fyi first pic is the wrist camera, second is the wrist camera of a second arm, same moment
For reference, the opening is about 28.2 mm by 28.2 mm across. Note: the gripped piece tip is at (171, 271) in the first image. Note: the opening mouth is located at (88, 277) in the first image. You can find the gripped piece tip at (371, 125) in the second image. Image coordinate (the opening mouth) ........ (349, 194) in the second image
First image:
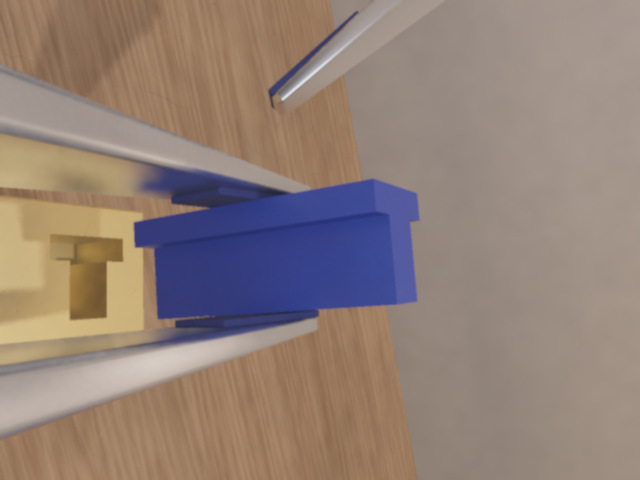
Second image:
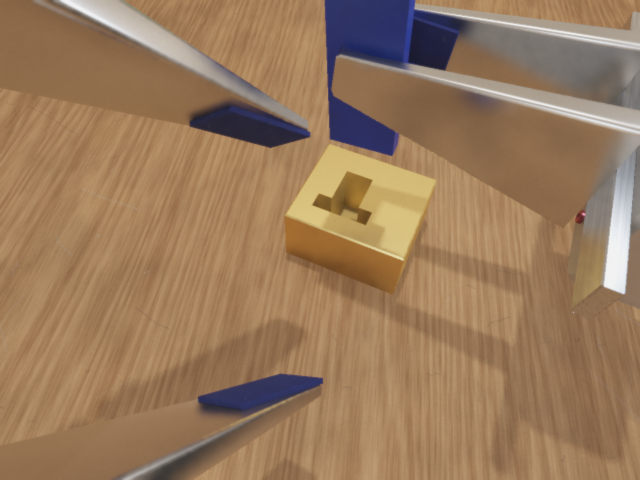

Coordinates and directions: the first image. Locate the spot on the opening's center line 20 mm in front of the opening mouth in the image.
(127, 274)
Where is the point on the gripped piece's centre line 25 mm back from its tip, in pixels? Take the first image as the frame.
(241, 263)
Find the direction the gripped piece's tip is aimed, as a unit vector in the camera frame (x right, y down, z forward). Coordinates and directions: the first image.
[-0.87, 0.11, 0.48]
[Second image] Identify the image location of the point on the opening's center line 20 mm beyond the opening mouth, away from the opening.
(352, 166)
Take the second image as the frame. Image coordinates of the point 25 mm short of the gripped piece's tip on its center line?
(374, 75)
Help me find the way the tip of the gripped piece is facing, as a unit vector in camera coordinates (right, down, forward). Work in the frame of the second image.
[0.04, 0.56, 0.83]
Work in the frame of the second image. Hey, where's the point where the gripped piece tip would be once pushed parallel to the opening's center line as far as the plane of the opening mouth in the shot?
(360, 198)
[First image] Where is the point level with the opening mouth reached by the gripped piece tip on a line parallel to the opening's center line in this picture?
(73, 278)
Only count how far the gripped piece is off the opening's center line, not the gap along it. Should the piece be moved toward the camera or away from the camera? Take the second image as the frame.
away from the camera
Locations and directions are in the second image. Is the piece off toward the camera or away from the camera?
toward the camera
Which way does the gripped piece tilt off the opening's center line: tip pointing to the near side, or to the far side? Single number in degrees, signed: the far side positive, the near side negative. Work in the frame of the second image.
1
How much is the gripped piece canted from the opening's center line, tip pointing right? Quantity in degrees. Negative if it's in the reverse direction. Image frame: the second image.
4
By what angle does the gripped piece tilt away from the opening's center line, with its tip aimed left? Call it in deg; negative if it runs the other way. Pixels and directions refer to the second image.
-4
